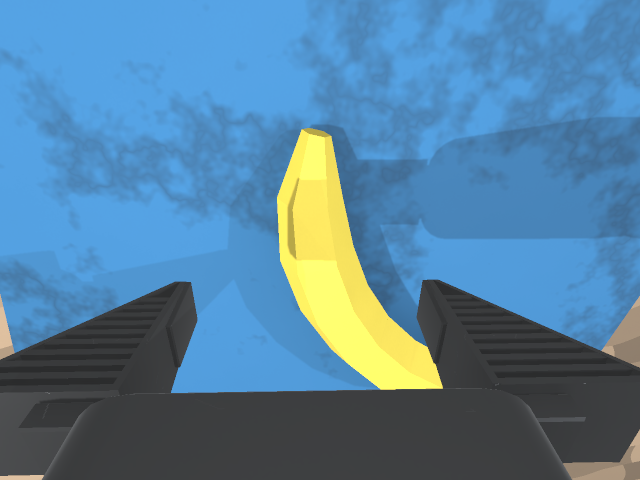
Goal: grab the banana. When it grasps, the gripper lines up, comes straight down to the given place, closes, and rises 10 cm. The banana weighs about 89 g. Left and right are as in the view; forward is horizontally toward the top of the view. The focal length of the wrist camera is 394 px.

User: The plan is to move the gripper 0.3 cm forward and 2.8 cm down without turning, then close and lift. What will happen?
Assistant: The fingers miss it, and close on air.

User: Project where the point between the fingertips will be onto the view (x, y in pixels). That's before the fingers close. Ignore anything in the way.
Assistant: (306, 243)
